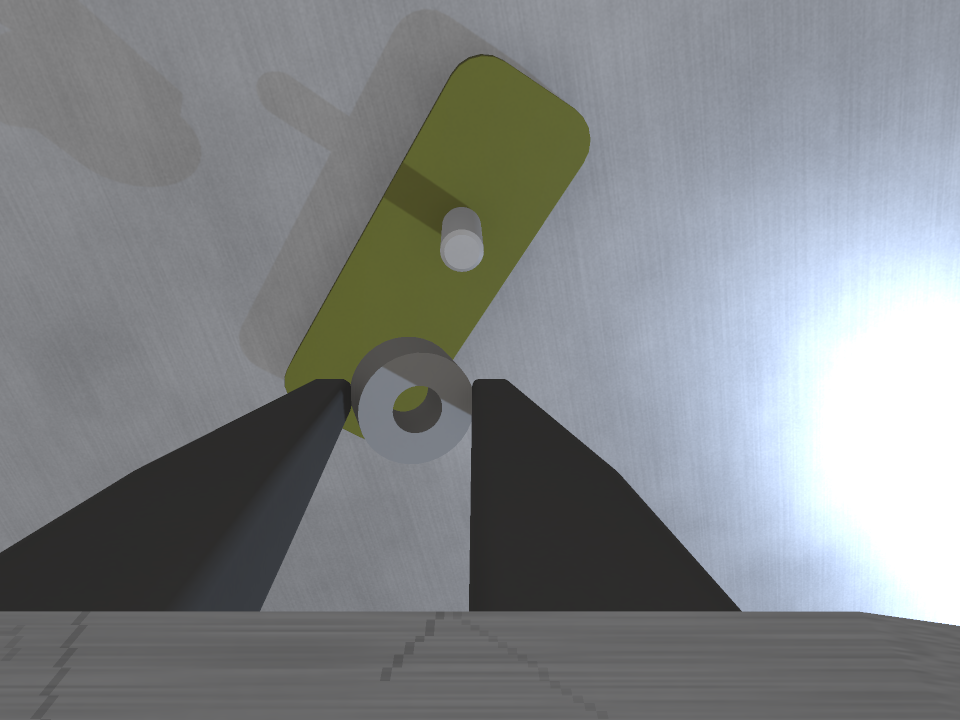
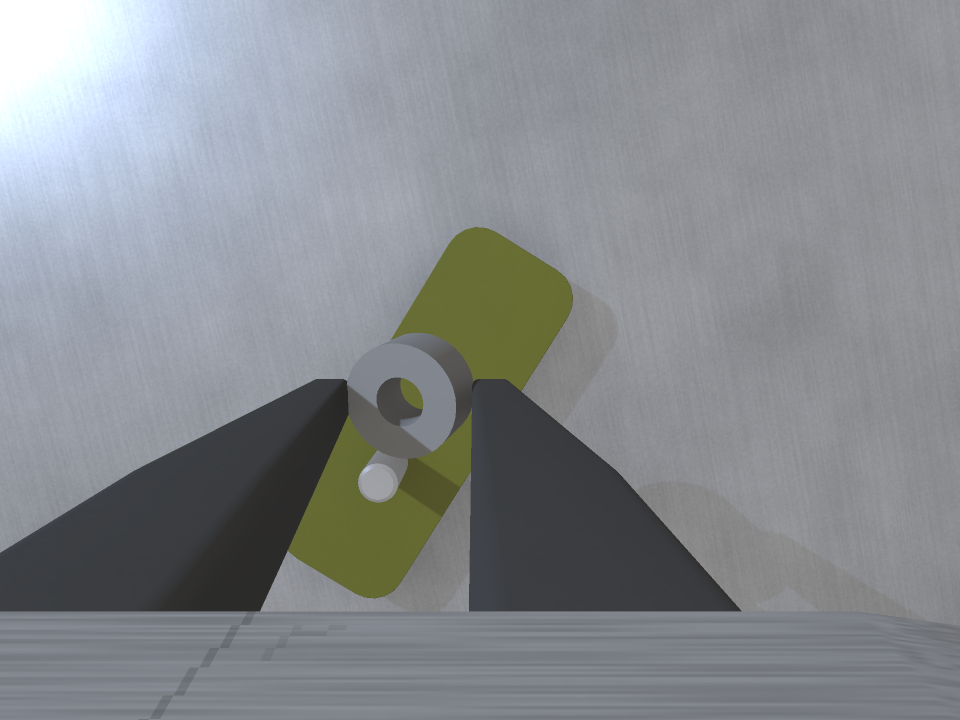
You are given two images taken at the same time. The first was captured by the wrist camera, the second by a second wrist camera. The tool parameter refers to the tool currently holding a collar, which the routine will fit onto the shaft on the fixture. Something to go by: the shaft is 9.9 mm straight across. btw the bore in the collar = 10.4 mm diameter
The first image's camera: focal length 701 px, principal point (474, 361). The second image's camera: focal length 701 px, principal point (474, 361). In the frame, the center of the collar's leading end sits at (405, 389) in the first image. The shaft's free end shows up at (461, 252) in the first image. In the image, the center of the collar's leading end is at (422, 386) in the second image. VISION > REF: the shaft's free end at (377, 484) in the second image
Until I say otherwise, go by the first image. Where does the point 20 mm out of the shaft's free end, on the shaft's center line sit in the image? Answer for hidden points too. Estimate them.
(462, 281)
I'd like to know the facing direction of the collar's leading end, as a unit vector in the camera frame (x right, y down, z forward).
[-0.30, -0.29, 0.91]
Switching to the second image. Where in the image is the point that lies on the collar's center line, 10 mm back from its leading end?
(404, 398)
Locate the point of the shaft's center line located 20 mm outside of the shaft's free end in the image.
(362, 508)
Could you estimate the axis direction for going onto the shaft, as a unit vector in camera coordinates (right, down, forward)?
[0.02, -0.09, 1.00]
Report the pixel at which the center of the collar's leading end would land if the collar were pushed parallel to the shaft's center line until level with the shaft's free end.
(428, 378)
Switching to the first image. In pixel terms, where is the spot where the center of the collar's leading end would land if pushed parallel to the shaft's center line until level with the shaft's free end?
(409, 358)
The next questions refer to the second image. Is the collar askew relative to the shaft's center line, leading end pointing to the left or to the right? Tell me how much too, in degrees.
right, 16.0 degrees
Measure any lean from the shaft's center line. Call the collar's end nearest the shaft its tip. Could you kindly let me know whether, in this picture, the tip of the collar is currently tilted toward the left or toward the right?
The tip is tilted toward the right.
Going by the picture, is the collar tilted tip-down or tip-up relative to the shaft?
tip-up
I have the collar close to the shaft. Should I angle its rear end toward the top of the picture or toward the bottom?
Top
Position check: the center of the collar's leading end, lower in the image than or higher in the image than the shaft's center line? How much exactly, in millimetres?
higher, 26.4 mm
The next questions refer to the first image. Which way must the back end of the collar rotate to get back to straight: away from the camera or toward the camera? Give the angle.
Away from the camera, 9.3°
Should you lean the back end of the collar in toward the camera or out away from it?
away
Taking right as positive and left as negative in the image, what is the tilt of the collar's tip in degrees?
-15.1°
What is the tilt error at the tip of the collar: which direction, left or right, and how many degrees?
Left, 15.1°
